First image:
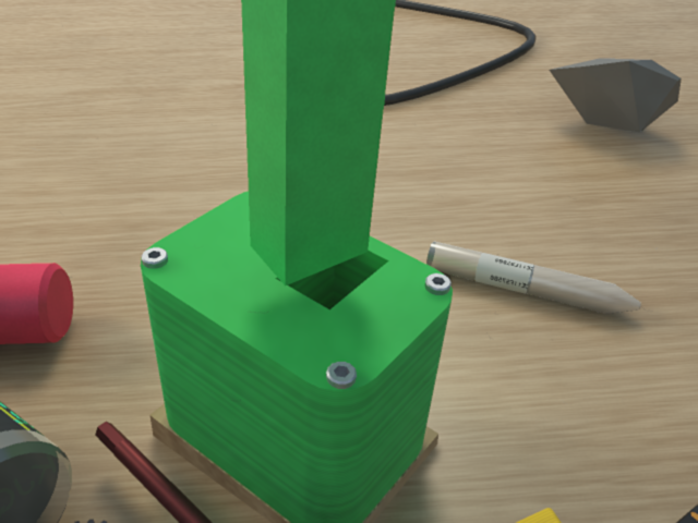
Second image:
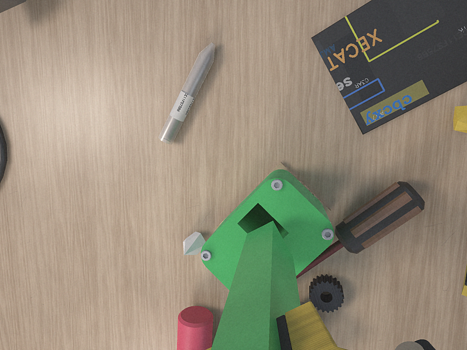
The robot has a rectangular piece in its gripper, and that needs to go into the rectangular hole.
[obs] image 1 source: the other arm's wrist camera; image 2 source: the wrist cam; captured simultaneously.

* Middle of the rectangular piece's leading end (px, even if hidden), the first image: (309, 252)
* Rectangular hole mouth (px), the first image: (333, 269)
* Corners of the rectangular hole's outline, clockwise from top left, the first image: (275, 278), (336, 233), (389, 260), (329, 310)
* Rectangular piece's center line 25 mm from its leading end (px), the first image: (312, 160)
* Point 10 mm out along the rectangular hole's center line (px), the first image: (335, 236)
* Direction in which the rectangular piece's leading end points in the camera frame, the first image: [-0.07, 0.74, 0.67]
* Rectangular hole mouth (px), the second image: (262, 228)
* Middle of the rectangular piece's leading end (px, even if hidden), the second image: (270, 245)
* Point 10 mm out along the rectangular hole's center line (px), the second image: (261, 233)
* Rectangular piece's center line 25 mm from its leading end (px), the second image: (269, 261)
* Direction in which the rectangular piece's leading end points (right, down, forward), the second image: [0.12, -0.10, 0.99]
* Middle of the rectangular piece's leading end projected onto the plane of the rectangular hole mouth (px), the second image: (271, 239)
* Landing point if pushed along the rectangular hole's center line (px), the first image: (308, 282)
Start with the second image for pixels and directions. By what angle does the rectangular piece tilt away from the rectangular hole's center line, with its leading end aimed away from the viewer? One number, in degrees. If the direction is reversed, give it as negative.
1
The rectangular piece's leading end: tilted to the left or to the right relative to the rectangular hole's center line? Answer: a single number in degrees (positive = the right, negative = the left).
-2
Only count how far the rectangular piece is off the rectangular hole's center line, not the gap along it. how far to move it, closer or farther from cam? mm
closer, 5.1 mm
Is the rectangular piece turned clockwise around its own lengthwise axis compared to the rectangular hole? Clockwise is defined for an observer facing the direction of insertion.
Yes
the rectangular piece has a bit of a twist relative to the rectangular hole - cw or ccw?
cw
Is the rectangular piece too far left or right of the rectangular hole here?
right
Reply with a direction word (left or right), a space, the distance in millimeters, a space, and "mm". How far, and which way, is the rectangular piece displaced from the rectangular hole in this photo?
right 6.0 mm
